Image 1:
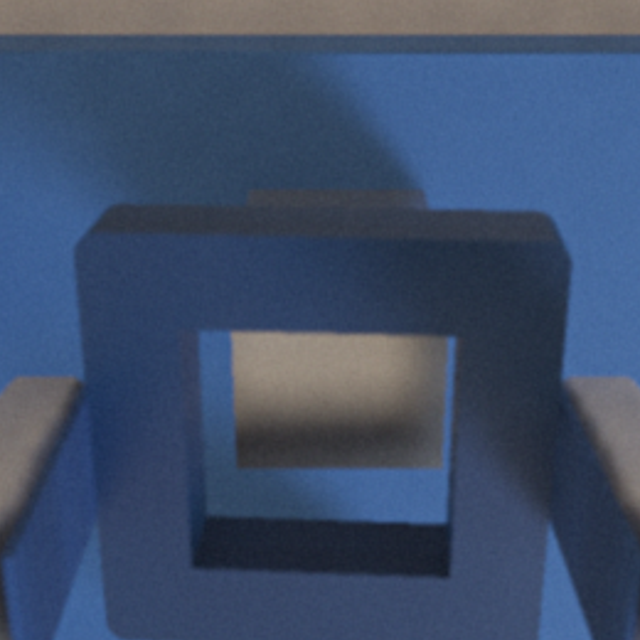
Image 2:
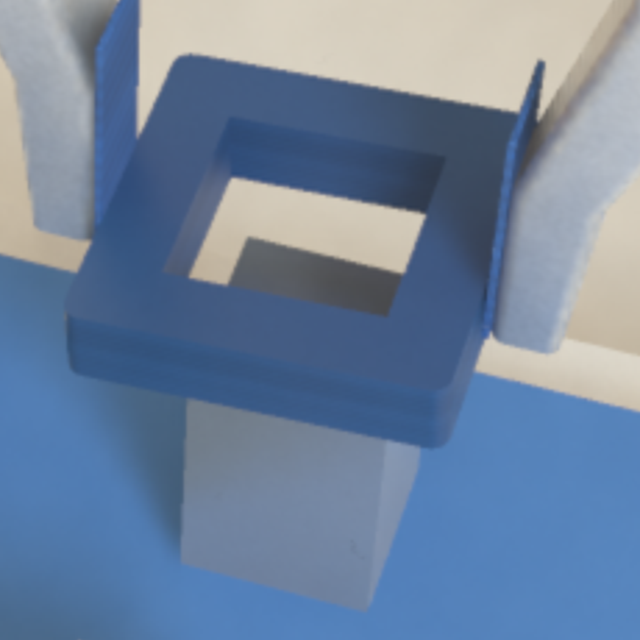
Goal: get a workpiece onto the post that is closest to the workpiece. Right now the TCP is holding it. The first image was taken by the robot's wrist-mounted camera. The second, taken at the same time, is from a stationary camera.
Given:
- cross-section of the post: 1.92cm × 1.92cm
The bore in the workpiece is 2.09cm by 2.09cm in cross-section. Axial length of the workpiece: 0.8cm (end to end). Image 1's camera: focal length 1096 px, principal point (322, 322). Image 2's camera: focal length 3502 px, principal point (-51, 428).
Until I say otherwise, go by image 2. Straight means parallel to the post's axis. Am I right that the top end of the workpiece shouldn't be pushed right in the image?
No
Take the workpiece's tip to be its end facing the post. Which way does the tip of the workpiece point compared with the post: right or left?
Right
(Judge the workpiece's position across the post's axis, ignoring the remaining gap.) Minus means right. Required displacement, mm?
-1.3 mm
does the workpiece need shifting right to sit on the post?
yes
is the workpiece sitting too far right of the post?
no
